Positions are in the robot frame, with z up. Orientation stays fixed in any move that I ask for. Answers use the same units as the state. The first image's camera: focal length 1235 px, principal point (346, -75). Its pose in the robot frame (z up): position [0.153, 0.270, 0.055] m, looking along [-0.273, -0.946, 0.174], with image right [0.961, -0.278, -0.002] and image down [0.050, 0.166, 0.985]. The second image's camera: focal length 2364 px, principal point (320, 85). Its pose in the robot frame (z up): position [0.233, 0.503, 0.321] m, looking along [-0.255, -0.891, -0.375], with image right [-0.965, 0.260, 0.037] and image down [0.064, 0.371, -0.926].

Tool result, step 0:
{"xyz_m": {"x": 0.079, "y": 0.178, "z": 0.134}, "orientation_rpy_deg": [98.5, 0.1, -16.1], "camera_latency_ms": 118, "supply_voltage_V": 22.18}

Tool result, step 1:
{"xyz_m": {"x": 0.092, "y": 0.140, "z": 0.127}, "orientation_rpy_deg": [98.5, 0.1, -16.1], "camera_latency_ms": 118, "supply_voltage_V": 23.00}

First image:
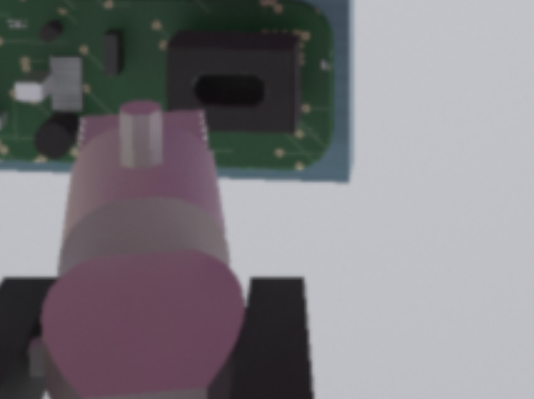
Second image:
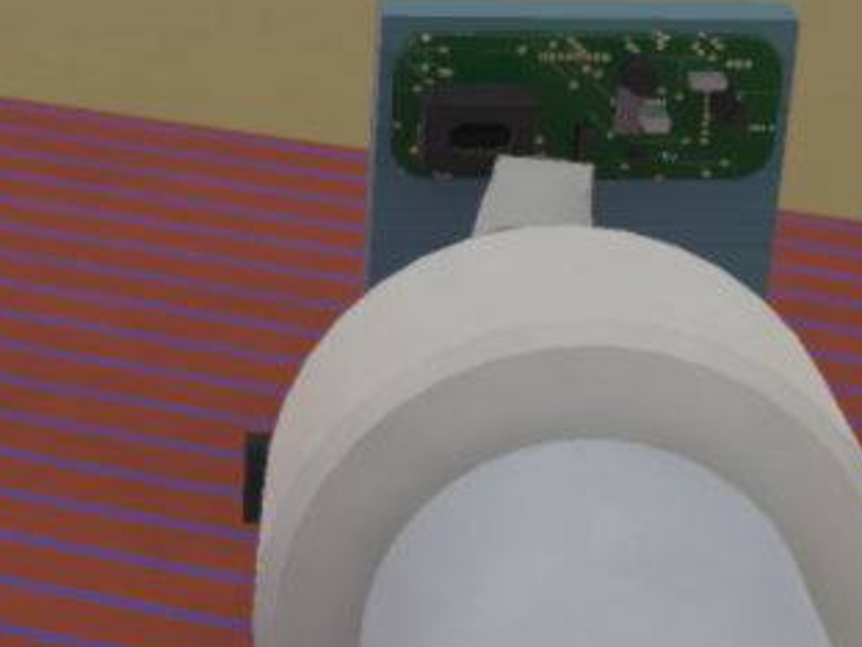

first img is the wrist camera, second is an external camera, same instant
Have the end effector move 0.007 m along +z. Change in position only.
{"x": 0.000, "y": 0.000, "z": 0.007}

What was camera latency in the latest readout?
118 ms

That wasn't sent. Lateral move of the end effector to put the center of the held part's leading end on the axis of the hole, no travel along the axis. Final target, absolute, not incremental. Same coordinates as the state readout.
{"x": 0.103, "y": 0.138, "z": 0.126}
